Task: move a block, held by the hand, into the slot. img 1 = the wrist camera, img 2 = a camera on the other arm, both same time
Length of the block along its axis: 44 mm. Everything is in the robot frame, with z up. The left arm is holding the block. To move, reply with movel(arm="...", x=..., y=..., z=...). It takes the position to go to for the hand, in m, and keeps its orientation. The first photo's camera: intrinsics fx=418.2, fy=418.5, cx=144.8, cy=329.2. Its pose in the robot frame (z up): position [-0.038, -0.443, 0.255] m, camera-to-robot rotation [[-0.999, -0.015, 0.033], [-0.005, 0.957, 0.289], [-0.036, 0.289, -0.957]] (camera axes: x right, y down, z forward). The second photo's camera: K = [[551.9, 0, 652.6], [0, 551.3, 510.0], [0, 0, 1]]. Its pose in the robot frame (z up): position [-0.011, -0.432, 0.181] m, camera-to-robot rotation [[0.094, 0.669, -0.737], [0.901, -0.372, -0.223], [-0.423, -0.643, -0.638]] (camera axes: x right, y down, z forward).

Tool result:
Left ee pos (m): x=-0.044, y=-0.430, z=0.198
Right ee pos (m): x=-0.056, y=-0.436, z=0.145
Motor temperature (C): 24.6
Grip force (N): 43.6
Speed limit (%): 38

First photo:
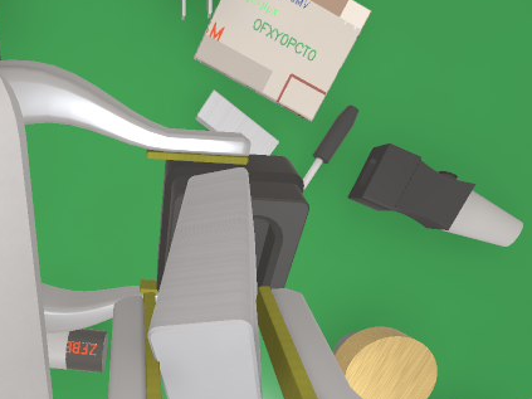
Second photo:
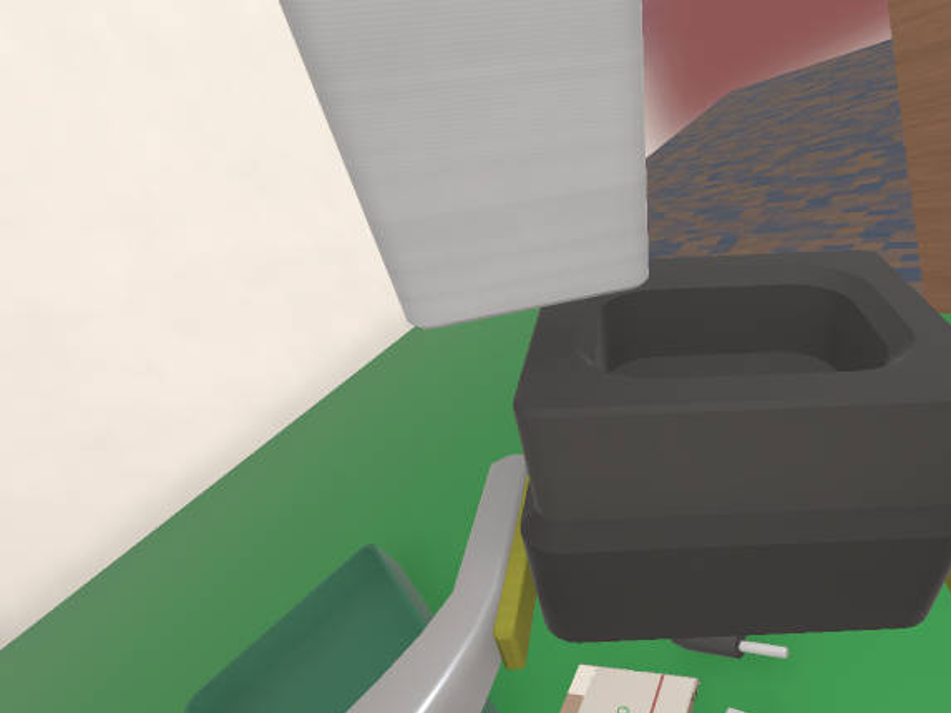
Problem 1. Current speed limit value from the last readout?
38%
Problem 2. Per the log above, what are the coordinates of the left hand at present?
x=-0.044, y=-0.430, z=0.198
